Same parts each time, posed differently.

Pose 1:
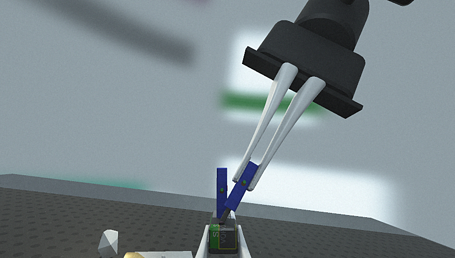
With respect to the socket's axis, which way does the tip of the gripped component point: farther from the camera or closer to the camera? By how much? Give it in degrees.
Closer, 13.5 degrees
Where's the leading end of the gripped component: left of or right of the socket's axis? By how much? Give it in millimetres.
Right, 1 mm
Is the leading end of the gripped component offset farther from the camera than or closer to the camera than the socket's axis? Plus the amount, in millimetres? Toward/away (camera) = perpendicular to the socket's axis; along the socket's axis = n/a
Farther, 2 mm
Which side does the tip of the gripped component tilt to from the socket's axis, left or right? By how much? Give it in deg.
Left, 31.2 degrees
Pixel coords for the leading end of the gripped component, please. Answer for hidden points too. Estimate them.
[222, 220]
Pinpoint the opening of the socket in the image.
[221, 223]
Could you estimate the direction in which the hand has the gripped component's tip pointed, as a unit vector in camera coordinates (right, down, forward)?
[-0.52, 0.79, -0.33]

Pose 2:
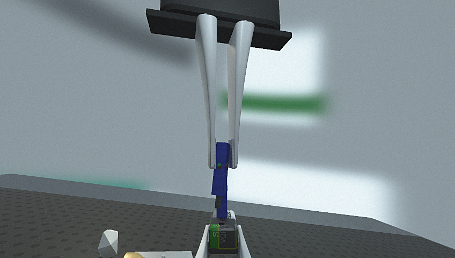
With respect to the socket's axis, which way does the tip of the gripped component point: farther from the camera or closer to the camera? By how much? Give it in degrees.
Farther, 0.1 degrees
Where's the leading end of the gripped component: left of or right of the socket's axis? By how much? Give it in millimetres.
Left, 3 mm
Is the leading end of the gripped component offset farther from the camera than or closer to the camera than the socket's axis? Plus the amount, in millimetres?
Farther, 2 mm
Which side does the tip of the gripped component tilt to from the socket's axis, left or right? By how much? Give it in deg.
Left, 5.3 degrees
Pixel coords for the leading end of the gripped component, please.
[217, 207]
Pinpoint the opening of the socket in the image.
[221, 223]
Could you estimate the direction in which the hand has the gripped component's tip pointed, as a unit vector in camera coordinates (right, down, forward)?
[-0.09, 0.98, -0.16]

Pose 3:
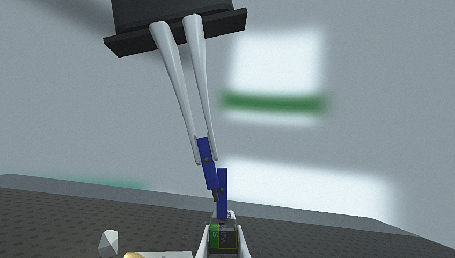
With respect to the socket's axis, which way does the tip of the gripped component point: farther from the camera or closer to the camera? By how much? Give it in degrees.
Closer, 1.3 degrees
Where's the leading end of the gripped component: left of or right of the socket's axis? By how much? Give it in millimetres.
Left, 4 mm
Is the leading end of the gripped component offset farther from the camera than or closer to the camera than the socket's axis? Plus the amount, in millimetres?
Farther, 2 mm
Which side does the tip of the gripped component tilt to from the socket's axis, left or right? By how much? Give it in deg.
Right, 13.7 degrees
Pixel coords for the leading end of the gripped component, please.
[216, 200]
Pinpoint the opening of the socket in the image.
[221, 223]
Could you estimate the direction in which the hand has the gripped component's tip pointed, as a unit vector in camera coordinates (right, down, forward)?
[0.24, 0.96, -0.17]

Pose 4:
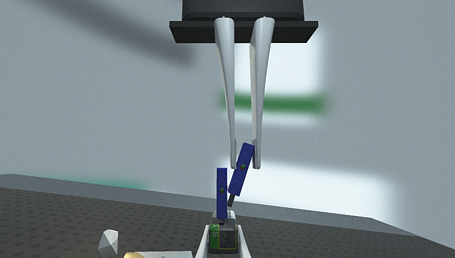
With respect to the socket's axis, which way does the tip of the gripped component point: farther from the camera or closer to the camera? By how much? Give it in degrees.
Farther, 0.9 degrees
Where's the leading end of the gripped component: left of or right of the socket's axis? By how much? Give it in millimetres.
Right, 6 mm
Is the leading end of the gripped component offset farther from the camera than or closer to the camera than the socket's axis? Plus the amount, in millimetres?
Farther, 3 mm
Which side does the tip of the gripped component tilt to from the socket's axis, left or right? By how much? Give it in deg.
Left, 19.0 degrees
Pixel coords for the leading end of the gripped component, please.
[229, 205]
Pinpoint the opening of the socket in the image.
[221, 223]
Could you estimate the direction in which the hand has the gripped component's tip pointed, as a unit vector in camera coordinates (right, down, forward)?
[-0.33, 0.94, -0.13]

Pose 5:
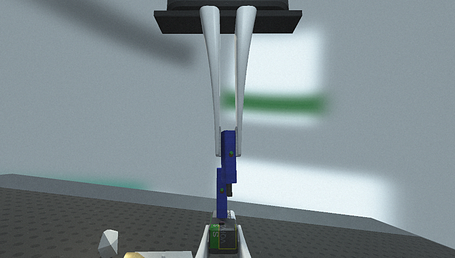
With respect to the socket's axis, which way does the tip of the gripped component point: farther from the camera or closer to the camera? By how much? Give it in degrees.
Closer, 0.1 degrees
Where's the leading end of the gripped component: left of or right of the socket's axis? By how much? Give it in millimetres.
Right, 6 mm
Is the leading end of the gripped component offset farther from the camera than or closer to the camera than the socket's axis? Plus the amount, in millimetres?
0 mm
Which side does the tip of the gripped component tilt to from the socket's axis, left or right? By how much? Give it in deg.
Right, 1.2 degrees
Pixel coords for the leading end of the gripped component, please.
[229, 196]
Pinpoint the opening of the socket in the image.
[221, 223]
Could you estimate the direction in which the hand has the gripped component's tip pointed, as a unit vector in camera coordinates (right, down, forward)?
[0.02, 0.99, -0.16]

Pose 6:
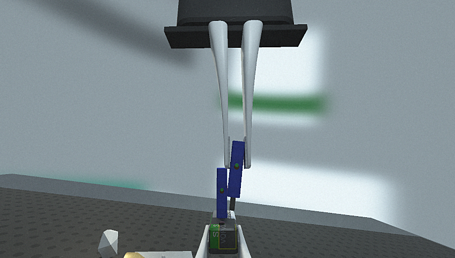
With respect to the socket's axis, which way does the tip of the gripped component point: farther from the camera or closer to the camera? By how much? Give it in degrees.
Farther, 1.7 degrees
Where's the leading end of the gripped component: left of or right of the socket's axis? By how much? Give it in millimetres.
Right, 7 mm
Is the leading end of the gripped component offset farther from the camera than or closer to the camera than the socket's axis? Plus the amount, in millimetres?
Closer, 5 mm
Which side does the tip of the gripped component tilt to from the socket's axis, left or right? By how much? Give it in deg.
Left, 6.3 degrees
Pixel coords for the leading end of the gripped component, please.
[231, 209]
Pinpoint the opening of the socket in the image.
[221, 223]
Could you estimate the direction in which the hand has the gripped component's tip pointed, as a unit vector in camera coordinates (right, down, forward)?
[-0.11, 0.99, -0.13]

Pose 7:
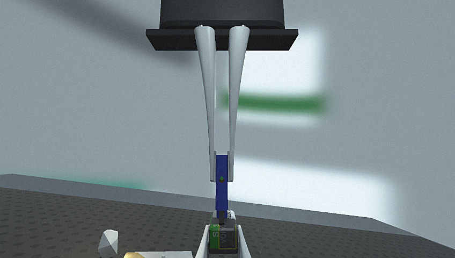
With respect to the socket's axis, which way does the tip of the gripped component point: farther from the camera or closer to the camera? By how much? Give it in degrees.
0.0 degrees
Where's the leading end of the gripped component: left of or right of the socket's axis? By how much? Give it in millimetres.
0 mm
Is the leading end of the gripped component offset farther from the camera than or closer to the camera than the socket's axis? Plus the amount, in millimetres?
0 mm
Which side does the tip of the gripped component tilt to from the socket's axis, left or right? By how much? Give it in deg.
0.0 degrees
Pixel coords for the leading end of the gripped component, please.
[221, 222]
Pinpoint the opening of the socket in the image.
[221, 223]
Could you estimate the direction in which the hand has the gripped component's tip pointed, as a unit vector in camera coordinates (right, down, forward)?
[0.00, 0.99, -0.16]

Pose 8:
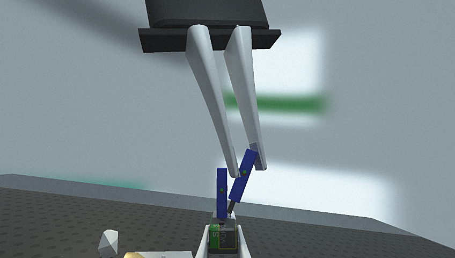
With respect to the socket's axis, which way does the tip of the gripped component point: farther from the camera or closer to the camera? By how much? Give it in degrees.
Closer, 0.5 degrees
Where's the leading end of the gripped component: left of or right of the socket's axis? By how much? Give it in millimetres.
Right, 6 mm
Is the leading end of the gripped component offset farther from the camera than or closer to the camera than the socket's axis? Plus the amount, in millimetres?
Farther, 1 mm
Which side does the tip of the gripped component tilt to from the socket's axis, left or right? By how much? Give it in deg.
Left, 21.9 degrees
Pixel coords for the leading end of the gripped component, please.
[229, 212]
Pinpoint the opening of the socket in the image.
[221, 223]
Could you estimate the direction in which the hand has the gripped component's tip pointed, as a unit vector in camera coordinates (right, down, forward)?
[-0.37, 0.91, -0.15]
